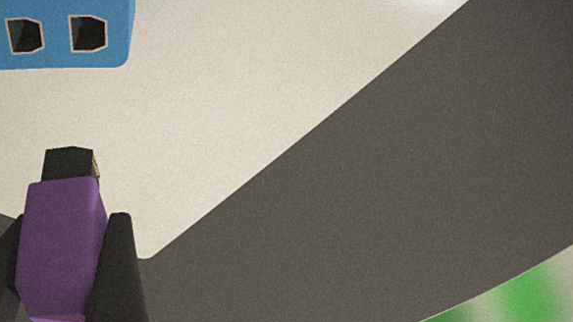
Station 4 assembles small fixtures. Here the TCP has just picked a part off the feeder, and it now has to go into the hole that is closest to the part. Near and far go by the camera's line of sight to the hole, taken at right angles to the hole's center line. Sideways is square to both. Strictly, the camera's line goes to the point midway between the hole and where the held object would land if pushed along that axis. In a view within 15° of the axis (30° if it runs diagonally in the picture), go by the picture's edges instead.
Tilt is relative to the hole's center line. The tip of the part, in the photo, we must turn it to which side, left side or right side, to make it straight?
right
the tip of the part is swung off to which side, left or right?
left
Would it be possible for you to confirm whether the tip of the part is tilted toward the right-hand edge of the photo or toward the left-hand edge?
It is tilted toward the left-hand edge.
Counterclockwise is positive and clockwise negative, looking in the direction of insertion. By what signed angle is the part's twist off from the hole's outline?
+6°
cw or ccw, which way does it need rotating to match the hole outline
cw
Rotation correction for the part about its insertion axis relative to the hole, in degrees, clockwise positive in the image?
+6
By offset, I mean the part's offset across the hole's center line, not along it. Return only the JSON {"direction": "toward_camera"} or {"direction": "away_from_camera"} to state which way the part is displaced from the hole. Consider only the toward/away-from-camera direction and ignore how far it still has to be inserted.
{"direction": "away_from_camera"}
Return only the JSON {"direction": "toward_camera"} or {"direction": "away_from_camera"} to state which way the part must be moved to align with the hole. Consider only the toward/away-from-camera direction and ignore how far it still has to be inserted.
{"direction": "toward_camera"}
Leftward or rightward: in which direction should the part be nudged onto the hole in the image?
Leftward
